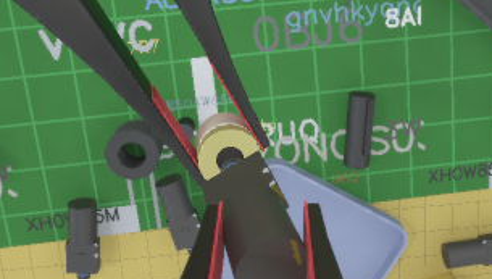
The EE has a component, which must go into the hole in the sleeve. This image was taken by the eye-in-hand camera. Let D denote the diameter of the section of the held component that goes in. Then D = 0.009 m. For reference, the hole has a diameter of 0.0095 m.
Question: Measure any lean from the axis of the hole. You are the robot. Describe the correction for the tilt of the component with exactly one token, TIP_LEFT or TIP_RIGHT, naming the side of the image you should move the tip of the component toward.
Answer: TIP_RIGHT
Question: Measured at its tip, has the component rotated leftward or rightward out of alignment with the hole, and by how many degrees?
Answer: Leftward, 2.3°
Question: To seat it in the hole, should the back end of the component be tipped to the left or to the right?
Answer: left
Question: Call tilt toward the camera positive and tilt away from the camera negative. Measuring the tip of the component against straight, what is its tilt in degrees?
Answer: +7.8°
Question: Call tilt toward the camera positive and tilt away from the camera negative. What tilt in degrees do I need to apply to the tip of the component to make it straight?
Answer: -7.8°
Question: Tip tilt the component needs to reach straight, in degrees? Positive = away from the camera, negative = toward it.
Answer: +7.8°
